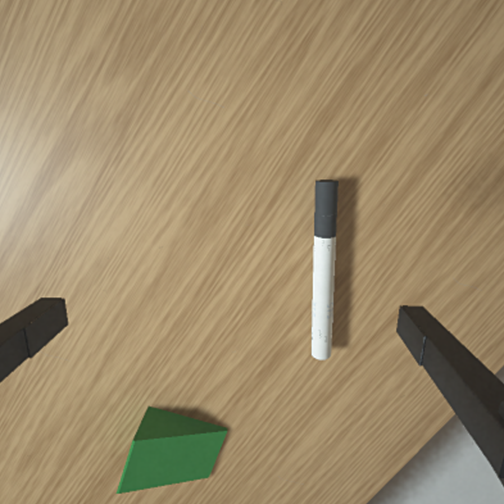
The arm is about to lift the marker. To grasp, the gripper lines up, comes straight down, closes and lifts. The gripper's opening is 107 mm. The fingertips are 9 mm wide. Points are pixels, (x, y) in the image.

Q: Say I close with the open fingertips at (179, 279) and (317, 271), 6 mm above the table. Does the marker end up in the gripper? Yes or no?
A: No
